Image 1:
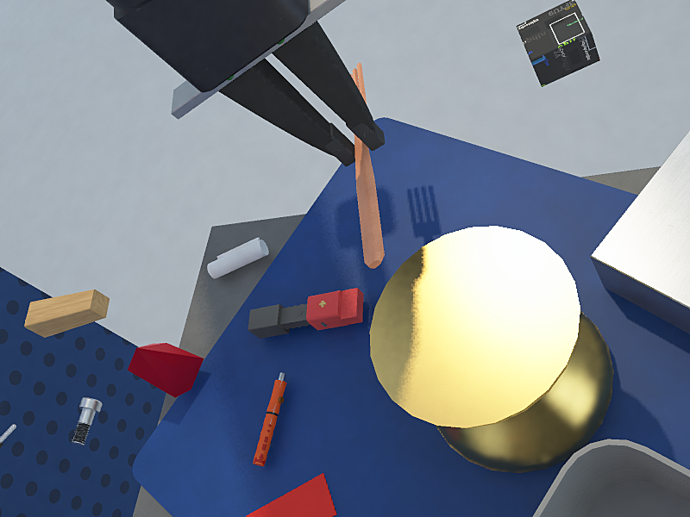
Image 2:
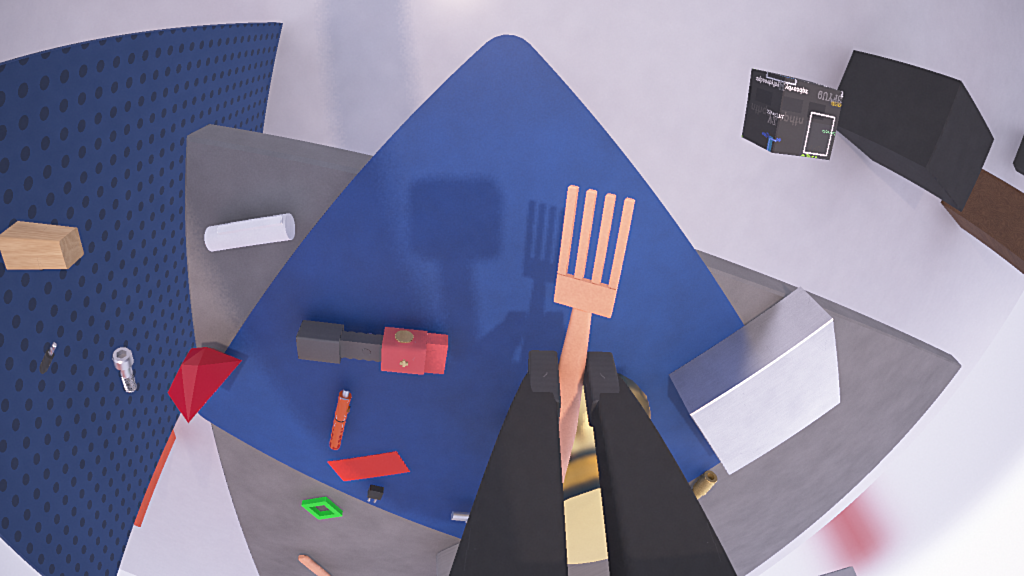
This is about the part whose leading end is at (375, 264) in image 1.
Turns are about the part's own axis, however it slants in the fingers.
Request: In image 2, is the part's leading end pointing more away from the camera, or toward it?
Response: Away
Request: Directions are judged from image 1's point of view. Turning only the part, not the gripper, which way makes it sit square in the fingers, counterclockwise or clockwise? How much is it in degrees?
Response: Clockwise, 22 deg
